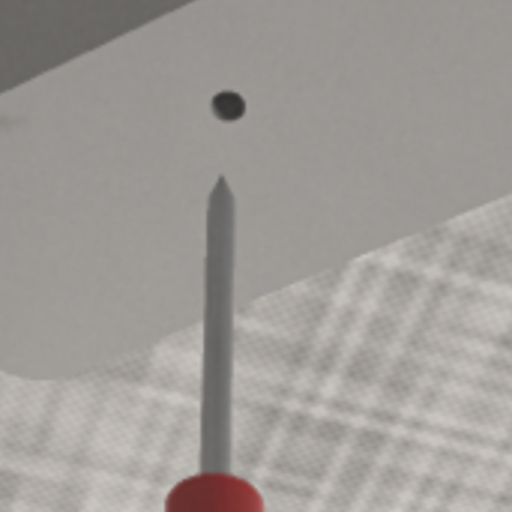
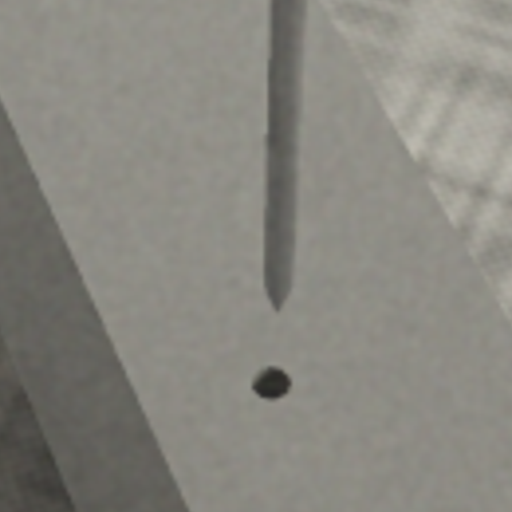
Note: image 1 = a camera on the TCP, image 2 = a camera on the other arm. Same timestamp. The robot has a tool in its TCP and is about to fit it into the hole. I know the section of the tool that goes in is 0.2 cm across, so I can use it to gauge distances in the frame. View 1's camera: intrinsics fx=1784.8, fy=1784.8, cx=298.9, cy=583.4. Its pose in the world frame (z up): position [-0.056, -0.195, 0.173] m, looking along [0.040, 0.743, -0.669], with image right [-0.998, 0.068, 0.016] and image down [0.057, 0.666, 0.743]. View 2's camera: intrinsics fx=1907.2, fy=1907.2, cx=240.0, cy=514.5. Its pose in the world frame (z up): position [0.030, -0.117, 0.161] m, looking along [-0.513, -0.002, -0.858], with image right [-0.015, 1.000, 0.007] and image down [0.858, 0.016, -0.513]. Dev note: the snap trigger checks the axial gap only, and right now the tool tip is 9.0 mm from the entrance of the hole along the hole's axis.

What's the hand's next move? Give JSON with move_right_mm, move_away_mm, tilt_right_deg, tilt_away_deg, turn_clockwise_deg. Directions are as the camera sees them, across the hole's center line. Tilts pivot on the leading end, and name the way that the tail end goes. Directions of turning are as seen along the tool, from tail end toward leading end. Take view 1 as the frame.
{"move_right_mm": 0.4, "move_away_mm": -0.3, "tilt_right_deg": 0, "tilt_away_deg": 0, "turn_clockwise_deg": 0}
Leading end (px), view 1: (221, 176)
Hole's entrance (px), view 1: (228, 106)
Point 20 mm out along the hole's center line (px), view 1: (225, 265)
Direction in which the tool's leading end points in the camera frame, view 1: [-0.02, -0.74, 0.67]
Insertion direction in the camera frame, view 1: [-0.02, -0.74, 0.67]
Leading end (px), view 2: (277, 310)
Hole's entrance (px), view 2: (271, 383)
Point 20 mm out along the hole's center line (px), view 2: (277, 196)
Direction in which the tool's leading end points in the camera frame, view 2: [-0.01, 0.51, 0.86]
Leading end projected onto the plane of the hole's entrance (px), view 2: (274, 387)
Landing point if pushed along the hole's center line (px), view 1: (223, 109)
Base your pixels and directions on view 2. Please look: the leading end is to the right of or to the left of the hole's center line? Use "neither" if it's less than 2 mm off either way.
neither
